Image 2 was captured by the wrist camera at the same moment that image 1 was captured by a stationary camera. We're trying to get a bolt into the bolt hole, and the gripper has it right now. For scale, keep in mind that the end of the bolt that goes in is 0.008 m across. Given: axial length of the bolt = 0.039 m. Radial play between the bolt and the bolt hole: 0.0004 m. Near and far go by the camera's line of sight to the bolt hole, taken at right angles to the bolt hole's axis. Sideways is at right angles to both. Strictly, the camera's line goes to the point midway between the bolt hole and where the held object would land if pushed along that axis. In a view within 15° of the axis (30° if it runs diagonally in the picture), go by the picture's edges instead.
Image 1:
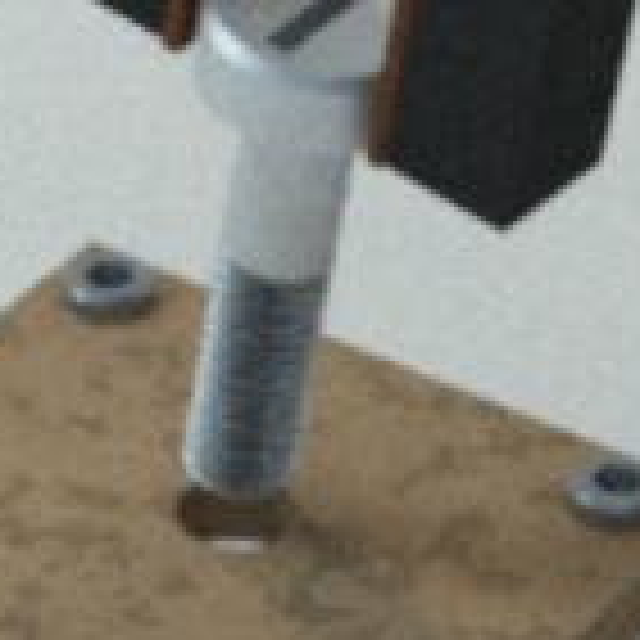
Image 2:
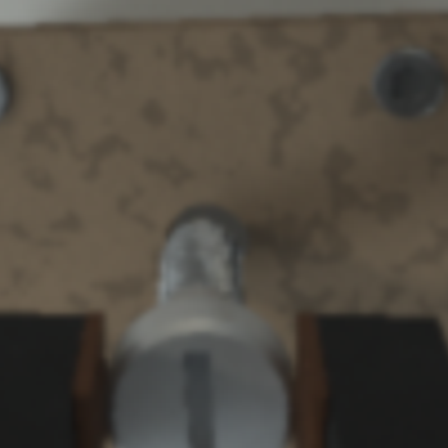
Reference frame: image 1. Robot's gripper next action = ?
Tilt the bolt's back end 7 deg left and 5 deg away from the camera, pivoting on its leading end. Then push it straight in.
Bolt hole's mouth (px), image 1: (237, 511)
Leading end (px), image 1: (238, 464)
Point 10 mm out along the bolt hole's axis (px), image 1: (241, 393)
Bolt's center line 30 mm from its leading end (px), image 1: (300, 122)
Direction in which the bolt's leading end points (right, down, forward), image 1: [-0.06, 0.79, 0.60]
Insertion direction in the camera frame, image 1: [0.04, 0.85, 0.53]
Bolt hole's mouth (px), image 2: (207, 245)
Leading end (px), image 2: (201, 258)
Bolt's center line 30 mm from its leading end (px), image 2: (200, 370)
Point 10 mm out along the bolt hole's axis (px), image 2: (192, 276)
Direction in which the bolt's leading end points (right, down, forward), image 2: [0.01, -0.42, 0.91]
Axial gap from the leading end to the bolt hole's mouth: 4.1 mm
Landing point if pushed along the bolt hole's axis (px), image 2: (207, 245)
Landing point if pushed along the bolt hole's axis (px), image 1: (236, 511)

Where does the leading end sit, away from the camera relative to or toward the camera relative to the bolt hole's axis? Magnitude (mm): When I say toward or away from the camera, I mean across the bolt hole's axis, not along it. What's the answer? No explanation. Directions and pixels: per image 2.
Away, 0.1 mm

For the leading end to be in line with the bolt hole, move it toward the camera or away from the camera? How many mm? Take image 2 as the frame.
Toward, 0.1 mm
